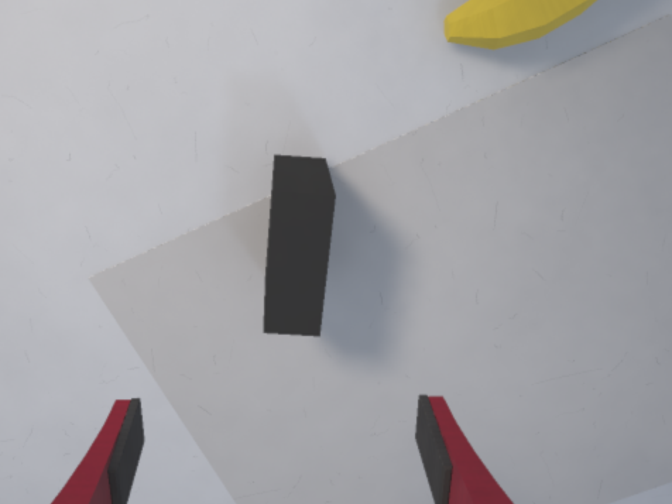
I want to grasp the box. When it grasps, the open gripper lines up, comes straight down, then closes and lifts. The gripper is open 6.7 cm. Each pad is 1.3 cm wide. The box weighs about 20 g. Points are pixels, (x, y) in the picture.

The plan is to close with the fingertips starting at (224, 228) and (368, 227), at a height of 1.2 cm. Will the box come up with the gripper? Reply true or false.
true
